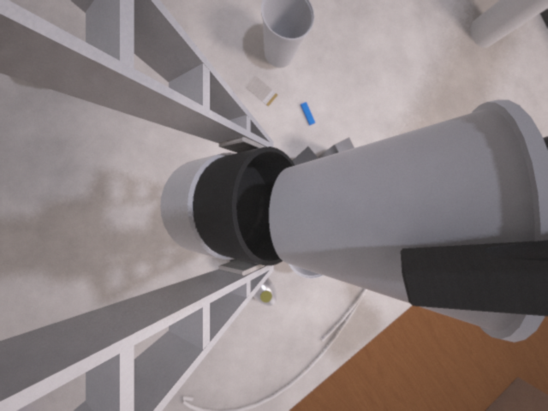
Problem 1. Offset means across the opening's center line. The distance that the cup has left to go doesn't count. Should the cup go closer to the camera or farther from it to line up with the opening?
Closer
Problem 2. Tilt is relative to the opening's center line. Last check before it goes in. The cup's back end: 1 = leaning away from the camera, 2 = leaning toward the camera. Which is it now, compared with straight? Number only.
1
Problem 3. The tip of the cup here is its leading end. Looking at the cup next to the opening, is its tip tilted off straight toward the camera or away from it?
Its tip is tilted off toward the camera.
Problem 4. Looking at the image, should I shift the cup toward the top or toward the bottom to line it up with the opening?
Shift it toward the top of the image.
